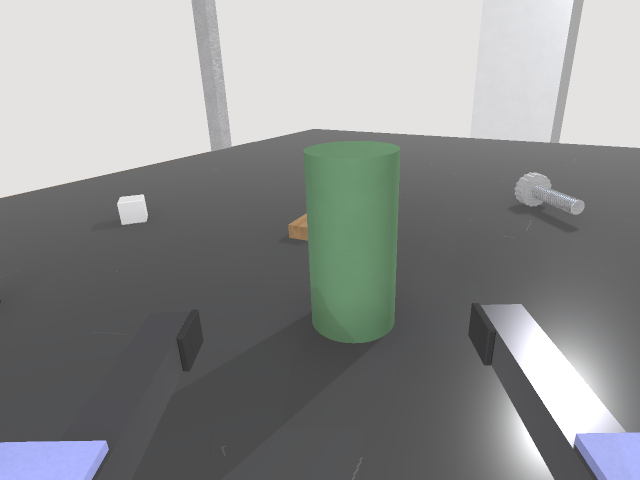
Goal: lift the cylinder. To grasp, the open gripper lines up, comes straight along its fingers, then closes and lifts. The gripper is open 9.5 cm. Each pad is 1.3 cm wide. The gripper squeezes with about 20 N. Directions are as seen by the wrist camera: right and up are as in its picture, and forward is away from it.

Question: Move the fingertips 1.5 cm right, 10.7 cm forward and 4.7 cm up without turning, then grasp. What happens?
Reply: It's held firmly, and lifts cleanly.
